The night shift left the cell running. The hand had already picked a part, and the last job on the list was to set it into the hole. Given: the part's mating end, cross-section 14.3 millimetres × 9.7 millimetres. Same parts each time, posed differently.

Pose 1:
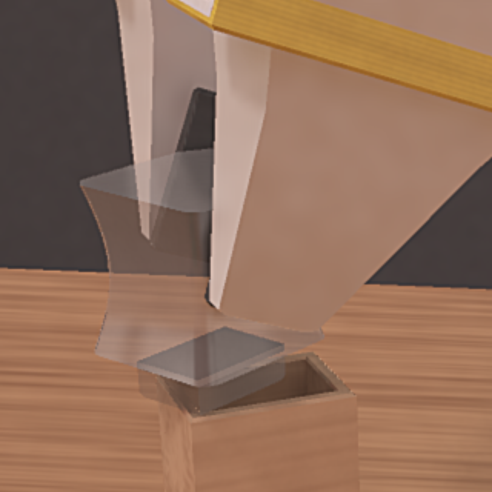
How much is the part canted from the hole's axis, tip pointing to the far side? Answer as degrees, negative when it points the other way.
0.0

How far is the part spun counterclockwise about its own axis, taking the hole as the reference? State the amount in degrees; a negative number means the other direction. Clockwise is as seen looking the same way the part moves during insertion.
29.7

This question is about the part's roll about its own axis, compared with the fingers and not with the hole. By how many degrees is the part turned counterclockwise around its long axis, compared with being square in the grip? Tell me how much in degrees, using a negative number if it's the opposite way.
29.6

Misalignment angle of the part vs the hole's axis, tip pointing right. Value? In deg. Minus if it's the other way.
0.0

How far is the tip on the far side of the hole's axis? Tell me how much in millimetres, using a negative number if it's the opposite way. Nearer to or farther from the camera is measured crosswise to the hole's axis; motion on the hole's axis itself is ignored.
-1

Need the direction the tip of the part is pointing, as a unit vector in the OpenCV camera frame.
[-0.03, 0.92, 0.39]

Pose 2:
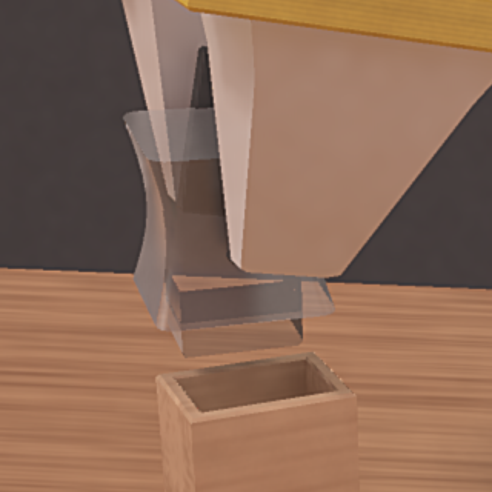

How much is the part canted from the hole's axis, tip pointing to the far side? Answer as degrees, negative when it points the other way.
2.7

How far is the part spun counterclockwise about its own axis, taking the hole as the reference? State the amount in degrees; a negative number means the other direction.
-4.5

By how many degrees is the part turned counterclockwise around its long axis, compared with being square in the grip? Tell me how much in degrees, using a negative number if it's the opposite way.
-4.5

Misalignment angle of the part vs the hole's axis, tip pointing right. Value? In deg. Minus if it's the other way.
-0.9

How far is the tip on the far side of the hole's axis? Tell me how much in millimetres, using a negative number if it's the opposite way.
5

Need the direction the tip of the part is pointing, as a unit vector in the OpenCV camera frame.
[-0.05, 0.90, 0.43]

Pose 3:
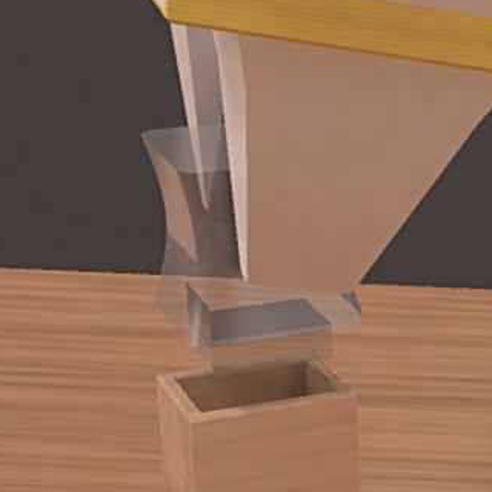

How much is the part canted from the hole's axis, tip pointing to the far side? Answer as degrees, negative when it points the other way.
0.0

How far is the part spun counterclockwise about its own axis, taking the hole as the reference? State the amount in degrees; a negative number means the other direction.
0.0

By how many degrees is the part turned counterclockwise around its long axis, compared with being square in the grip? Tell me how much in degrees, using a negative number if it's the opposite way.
6.8

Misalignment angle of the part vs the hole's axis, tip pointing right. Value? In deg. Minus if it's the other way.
0.1

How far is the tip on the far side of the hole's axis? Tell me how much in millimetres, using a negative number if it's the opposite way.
0

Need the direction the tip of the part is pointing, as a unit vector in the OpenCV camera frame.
[-0.03, 0.92, 0.39]

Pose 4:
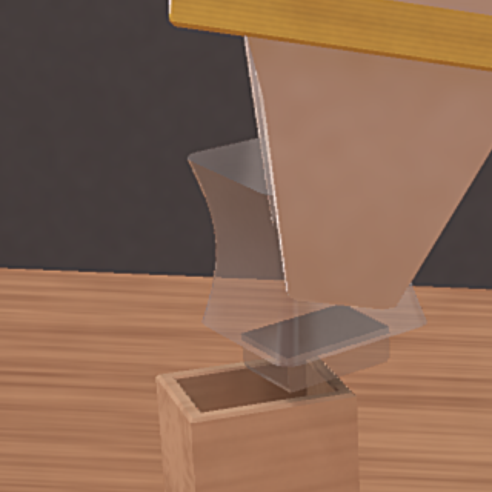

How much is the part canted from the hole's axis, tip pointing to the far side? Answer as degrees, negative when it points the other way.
2.1

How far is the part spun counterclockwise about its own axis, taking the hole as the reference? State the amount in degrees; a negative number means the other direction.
15.1

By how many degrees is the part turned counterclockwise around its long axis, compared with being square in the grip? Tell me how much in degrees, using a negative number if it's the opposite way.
29.4

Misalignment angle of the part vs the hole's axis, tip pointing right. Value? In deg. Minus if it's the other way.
1.3

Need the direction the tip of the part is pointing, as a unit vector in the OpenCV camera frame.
[-0.01, 0.90, 0.43]
